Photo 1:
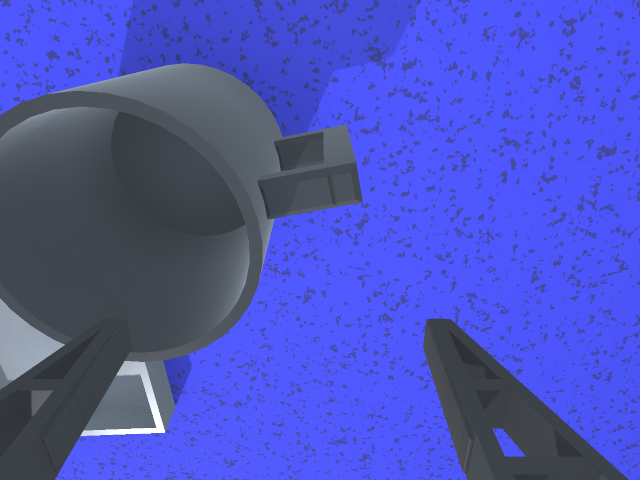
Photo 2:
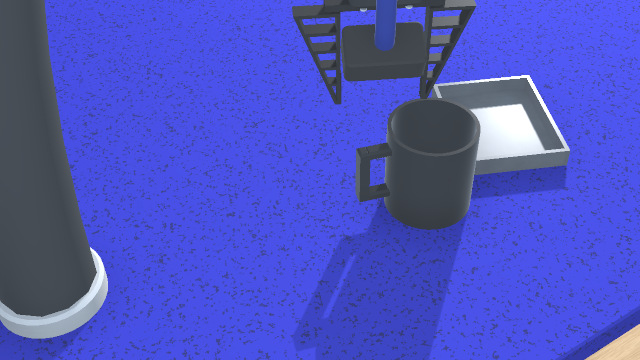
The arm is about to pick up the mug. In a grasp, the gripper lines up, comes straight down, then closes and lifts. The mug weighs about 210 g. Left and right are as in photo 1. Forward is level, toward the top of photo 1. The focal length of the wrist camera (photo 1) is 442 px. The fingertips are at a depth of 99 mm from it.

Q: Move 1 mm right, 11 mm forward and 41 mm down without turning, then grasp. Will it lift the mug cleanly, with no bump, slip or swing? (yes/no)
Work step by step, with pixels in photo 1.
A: Open fingertips: (179, 215) and (401, 215)
Their height above the table: 70 mm
Way in: clear.
The fingers overlap it by 16 mm from their tips.
Width at the pads: 19 mm
Once gripped, the pads press on it head-on.
Weight: about 210 g
Center of mass: (187, 182), 35 mm horizontally from the middle of where it's gripped
The pads can hold that.
Answer: yes
